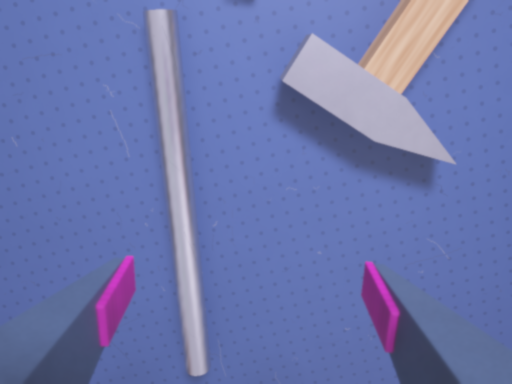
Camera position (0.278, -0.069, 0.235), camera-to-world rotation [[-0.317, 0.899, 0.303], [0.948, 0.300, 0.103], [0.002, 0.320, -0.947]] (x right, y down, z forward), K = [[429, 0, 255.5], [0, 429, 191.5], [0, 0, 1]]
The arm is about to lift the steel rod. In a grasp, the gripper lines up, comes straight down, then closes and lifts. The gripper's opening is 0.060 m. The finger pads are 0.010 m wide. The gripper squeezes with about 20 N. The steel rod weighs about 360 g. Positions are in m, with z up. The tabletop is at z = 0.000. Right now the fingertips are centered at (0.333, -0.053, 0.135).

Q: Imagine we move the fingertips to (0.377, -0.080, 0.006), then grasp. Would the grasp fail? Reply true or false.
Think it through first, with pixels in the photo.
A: Open fingertips: (130, 210) and (235, 213)
Their height above the table: 0.006 m
Way in: clear.
The fingers overlap it by 0.011 m from their tips.
Width at the pads: 0.016 m
Once gripped, the pads press on it head-on.
Weight: about 360 g
Center of mass: (181, 213), 0.000 m horizontally from the middle of where it's gripped
The pads can hold that.
Answer: false
